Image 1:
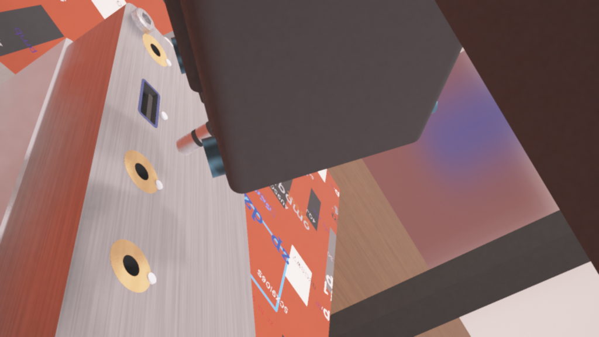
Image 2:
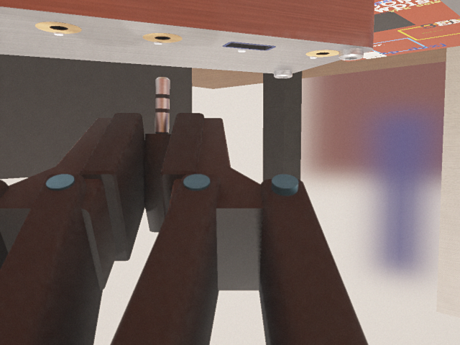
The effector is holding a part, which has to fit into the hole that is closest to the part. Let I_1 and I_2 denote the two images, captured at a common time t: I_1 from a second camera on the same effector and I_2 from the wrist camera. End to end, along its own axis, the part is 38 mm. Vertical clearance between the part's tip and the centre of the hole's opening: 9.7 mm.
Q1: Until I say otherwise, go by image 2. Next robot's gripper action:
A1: It's lined up and straight, so guide it straight in.
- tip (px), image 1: (180, 148)
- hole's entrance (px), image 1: (141, 171)
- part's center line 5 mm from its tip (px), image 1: (200, 136)
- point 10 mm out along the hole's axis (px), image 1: (181, 147)
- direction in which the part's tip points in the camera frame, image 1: [-0.84, 0.45, 0.31]
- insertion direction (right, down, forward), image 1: [-0.84, 0.46, 0.27]
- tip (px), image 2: (162, 77)
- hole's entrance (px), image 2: (162, 37)
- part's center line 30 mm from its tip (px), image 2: (160, 198)
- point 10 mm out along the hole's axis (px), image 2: (163, 79)
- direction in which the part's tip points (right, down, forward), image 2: [0.02, -1.00, -0.05]
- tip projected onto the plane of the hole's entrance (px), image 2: (162, 37)
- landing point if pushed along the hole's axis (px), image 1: (141, 171)
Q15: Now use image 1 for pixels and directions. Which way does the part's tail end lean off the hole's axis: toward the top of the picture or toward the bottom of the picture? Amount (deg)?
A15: down, 0.1 deg
